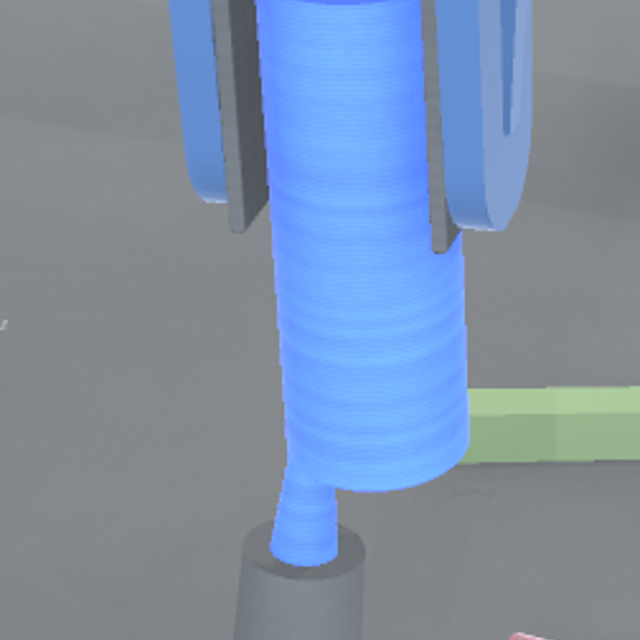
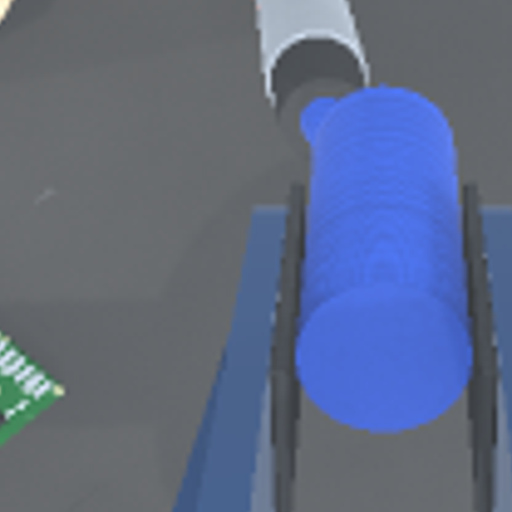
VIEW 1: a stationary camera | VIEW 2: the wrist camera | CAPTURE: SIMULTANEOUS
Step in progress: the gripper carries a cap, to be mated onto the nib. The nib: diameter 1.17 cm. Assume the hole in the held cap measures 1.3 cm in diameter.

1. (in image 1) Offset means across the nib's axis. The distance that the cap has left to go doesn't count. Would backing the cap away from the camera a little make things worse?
No
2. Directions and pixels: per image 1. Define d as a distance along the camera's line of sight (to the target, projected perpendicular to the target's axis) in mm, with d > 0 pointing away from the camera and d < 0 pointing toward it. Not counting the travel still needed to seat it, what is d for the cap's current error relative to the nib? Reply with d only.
-1
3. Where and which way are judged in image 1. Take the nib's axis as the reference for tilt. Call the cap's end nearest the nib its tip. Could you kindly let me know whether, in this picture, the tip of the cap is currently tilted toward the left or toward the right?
The tip is tilted toward the right.
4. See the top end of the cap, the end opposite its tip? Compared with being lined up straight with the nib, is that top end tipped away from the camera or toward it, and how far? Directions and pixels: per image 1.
Toward the camera, 3 degrees.
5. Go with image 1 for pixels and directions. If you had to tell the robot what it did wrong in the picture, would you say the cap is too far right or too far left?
I'd say it's too far right.
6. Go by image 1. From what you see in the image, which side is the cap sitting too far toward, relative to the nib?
The right
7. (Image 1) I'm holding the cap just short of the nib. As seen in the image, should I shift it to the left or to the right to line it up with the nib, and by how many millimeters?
To the left, 6 mm
